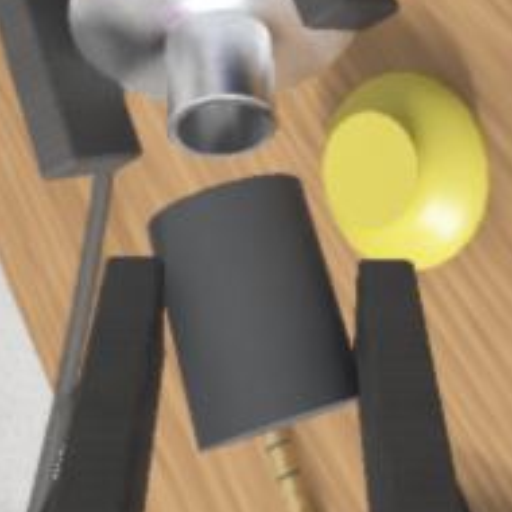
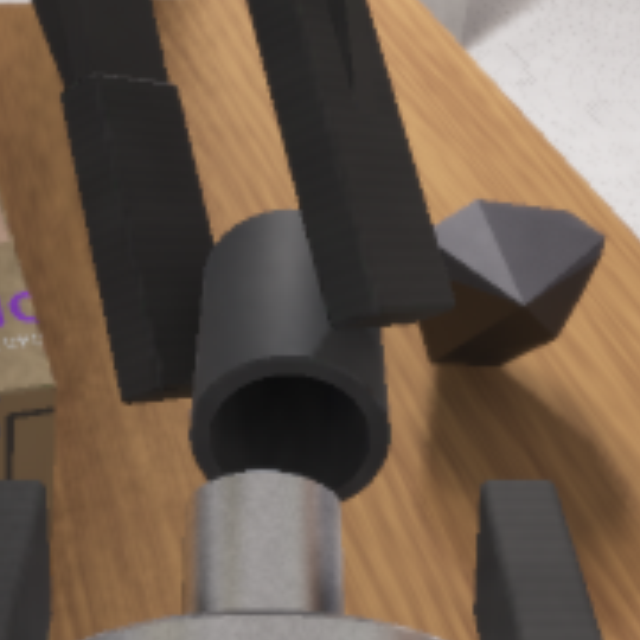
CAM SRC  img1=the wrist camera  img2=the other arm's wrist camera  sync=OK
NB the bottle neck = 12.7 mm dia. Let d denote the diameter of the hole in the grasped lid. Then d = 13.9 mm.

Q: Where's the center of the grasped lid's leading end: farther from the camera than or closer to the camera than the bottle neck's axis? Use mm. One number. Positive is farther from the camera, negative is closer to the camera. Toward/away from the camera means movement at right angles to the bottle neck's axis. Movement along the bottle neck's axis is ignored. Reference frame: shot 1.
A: 3.3
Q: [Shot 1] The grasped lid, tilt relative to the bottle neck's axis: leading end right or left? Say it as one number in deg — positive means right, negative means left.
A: -12.3
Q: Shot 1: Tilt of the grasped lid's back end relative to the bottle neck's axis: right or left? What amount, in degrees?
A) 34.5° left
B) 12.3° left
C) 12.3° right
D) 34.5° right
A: C
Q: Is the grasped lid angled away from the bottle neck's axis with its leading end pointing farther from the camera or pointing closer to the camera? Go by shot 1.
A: Closer
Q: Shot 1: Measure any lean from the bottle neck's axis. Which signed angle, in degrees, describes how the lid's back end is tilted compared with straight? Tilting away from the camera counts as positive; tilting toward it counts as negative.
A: +16.8°
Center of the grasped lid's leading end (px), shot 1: (224, 202)
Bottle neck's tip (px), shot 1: (222, 129)
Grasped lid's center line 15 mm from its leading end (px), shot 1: (262, 344)
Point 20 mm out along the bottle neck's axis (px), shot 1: (231, 302)
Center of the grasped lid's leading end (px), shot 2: (289, 439)
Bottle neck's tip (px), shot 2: (262, 506)
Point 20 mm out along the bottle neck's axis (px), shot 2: (262, 296)
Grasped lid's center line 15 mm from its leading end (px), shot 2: (290, 330)
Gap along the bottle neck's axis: 7.1 mm
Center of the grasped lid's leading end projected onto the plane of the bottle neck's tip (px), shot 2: (290, 519)
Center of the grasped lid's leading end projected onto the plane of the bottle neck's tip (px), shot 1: (221, 146)
